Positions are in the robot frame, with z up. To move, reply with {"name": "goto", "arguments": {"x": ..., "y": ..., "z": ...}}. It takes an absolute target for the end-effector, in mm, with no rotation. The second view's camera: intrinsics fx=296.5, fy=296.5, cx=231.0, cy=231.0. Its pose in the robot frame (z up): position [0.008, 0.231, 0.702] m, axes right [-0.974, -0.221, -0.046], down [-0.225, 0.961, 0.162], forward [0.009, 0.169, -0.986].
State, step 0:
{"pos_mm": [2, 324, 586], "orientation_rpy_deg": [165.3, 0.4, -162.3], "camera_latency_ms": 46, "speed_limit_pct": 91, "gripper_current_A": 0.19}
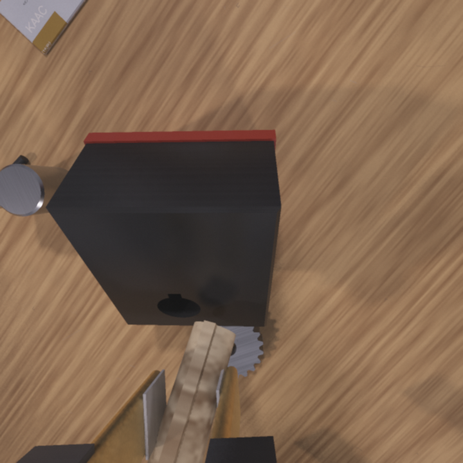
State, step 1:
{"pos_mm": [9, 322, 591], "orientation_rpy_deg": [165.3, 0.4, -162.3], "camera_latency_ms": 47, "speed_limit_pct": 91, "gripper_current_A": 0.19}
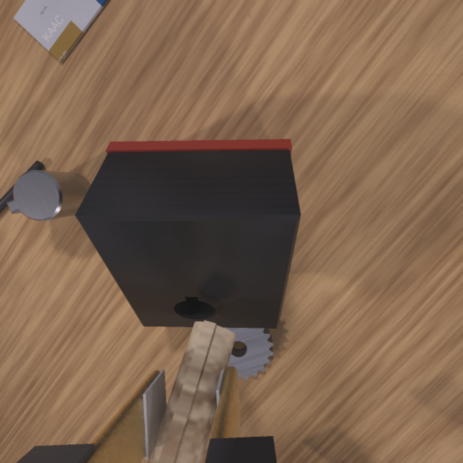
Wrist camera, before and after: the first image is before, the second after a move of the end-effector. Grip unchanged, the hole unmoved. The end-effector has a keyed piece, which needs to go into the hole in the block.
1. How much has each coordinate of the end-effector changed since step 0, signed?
[7, -2, 5]
